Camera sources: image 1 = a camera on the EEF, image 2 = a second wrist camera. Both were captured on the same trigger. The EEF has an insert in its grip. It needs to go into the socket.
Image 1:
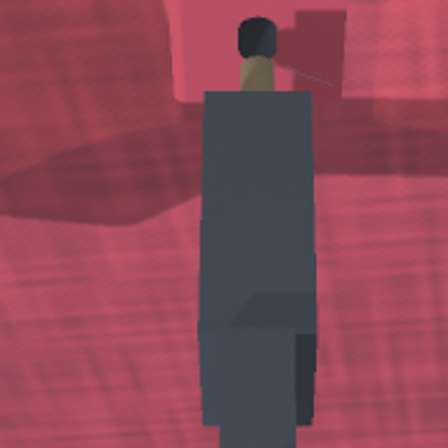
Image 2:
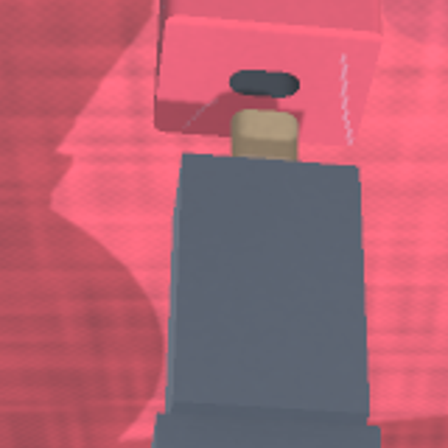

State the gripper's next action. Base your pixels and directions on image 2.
It's lined up and straight, so guide it straight in.
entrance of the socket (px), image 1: (257, 39)
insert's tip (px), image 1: (257, 75)
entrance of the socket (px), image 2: (264, 83)
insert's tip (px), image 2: (264, 121)
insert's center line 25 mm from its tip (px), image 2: (264, 398)
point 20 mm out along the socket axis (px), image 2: (264, 292)
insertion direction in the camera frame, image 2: [0.00, -0.79, 0.62]
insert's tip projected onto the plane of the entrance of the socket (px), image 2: (264, 83)
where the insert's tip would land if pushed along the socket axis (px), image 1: (257, 39)
